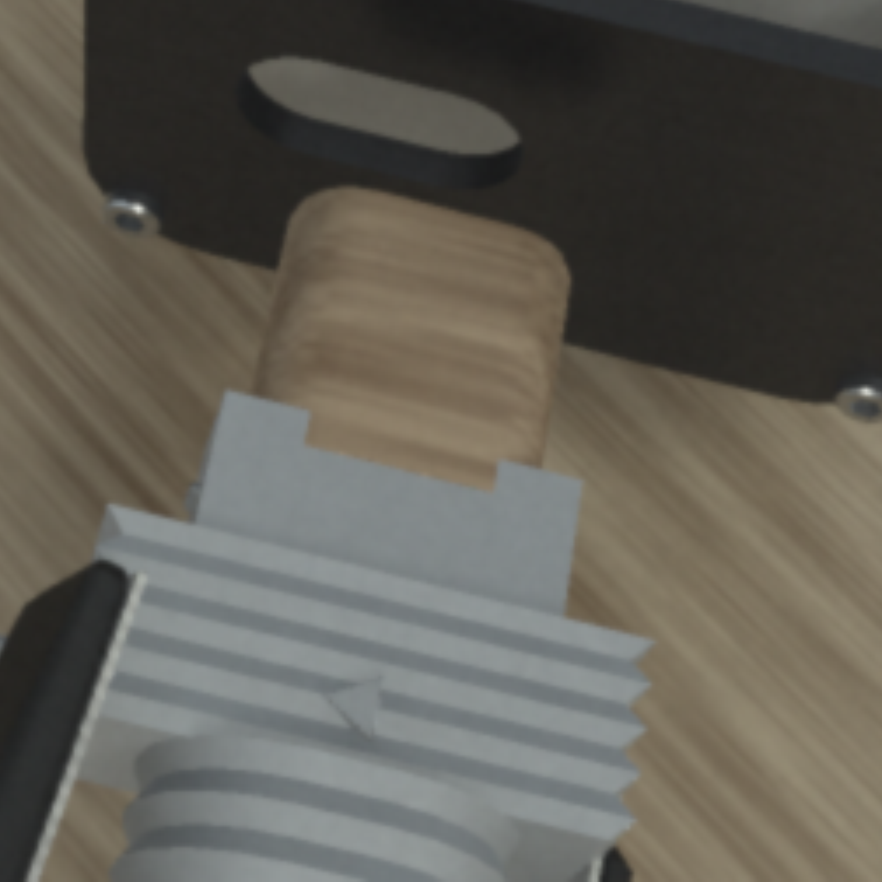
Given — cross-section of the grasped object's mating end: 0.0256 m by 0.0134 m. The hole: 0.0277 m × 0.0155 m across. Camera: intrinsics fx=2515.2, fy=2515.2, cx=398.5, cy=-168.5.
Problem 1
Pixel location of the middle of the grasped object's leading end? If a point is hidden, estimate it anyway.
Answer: (431, 241)
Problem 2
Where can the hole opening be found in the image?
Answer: (378, 125)
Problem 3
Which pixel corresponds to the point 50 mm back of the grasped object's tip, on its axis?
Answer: (324, 808)
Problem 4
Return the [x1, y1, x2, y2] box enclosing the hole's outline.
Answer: [236, 58, 523, 188]
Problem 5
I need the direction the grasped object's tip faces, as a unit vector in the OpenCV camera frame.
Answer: [0.17, -0.78, 0.61]
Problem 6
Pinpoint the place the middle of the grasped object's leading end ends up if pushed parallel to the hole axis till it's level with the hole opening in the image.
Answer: (459, 131)
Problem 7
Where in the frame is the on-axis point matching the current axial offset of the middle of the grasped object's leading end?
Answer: (348, 233)
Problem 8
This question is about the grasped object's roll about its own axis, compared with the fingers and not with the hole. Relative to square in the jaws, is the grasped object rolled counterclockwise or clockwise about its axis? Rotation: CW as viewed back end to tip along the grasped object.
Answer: counterclockwise
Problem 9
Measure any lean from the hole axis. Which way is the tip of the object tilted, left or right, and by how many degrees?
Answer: Left, 3 degrees
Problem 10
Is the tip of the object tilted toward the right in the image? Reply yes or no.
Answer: no
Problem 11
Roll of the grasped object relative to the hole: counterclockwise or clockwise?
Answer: clockwise
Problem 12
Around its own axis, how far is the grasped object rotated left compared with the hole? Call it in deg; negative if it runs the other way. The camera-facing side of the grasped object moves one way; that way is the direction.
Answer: -6
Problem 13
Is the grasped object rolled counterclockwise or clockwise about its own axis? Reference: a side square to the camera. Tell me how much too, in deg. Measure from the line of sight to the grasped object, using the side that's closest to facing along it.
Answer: clockwise, 7°
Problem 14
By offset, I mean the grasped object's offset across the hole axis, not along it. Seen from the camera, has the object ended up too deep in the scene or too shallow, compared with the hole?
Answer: Too shallow
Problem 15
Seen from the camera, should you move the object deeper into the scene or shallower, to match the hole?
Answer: Deeper
